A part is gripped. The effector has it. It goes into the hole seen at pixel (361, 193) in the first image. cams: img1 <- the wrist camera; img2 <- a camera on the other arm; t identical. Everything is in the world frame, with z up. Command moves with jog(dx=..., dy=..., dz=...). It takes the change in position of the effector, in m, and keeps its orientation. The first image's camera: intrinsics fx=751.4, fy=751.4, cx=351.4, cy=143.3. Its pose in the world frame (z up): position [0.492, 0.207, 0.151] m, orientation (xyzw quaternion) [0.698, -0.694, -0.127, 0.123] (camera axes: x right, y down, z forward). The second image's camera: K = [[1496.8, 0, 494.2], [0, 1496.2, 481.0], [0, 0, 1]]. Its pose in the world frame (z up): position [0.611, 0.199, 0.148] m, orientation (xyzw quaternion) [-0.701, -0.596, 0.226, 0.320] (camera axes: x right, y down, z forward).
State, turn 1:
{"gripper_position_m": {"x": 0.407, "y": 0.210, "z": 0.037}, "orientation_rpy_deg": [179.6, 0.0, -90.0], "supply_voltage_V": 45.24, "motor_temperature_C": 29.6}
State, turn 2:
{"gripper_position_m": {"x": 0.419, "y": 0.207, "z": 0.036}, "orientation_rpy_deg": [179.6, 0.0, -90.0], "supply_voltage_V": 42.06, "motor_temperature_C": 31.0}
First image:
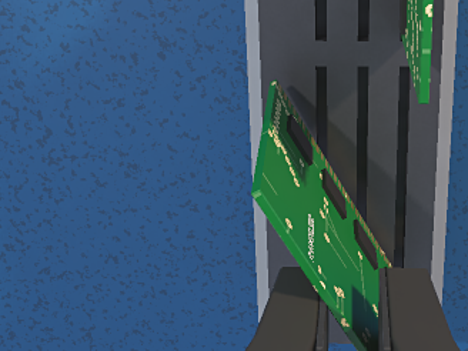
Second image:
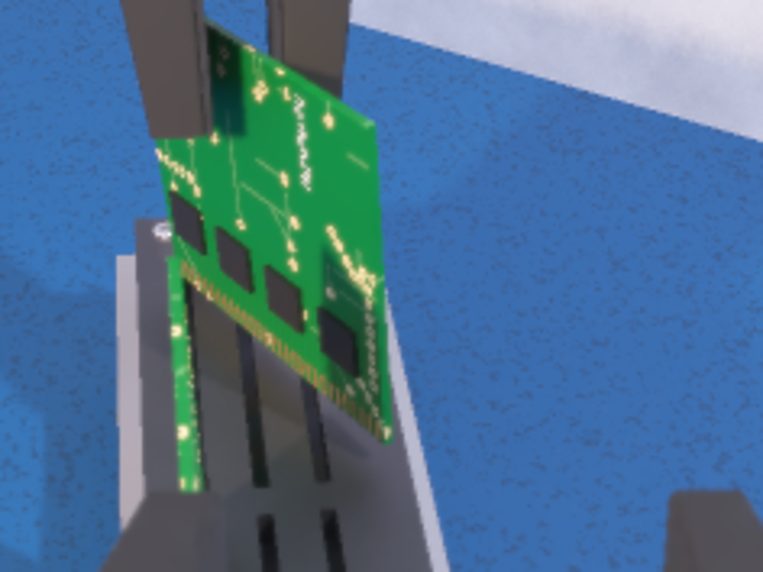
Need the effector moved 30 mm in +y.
jog(dx=0.000, dy=0.030, dz=0.000)
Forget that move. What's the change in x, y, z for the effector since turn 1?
{"x": 0.012, "y": -0.003, "z": -0.001}
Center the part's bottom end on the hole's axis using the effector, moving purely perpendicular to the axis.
jog(dx=-0.002, dy=-0.005, dz=0.000)
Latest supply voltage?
42.06 V
